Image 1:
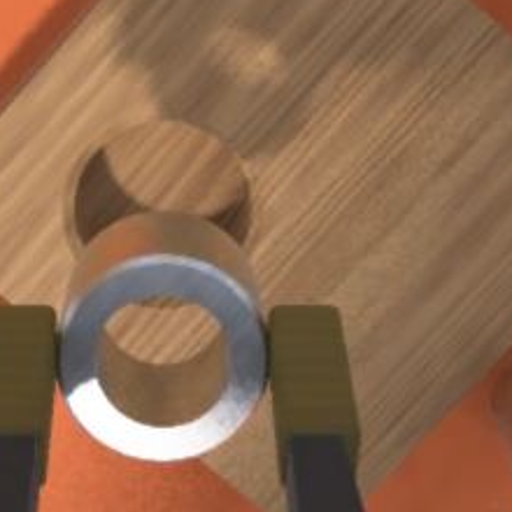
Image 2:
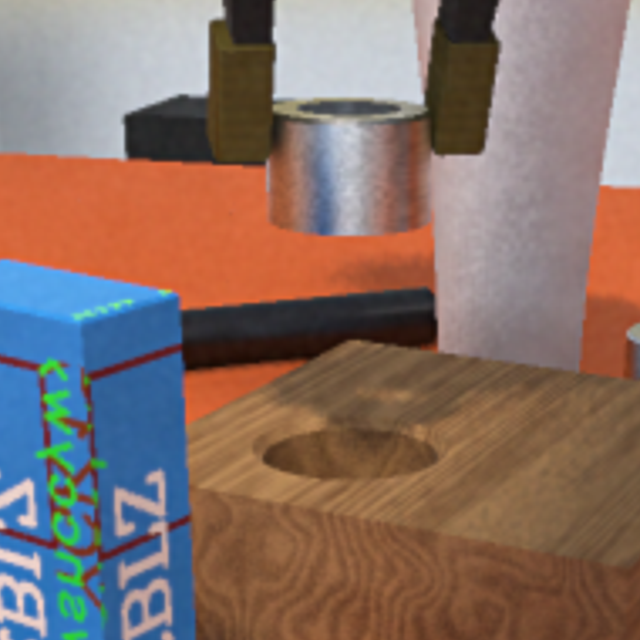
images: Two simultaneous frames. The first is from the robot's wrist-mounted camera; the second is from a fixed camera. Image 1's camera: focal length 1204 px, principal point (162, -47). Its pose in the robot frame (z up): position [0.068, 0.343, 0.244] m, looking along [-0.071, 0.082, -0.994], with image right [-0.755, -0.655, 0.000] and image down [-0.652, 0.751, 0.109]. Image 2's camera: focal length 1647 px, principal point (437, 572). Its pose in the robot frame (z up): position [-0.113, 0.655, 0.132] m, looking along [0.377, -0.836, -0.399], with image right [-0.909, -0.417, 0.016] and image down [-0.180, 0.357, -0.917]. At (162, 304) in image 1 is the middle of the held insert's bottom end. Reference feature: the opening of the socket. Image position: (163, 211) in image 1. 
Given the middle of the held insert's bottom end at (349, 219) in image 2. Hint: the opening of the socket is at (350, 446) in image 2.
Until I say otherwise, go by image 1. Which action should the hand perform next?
It's lined up and straight, so push it straight in.
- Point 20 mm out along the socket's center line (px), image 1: (163, 250)
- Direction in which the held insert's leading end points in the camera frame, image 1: [0.00, -0.11, 0.99]
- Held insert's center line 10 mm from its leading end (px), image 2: (349, 161)
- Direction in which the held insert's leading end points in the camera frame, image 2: [-0.02, 0.92, 0.40]
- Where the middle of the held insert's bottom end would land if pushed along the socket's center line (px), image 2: (350, 446)
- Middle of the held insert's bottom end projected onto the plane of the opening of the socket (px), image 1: (162, 212)
